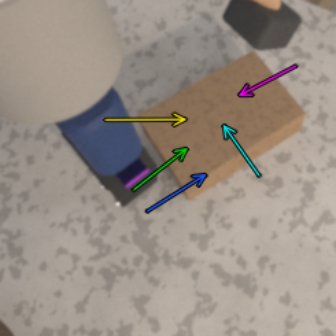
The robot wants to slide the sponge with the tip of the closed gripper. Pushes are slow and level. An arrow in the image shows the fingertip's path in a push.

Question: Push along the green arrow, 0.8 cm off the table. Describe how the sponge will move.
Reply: It slides along with almost no turn.
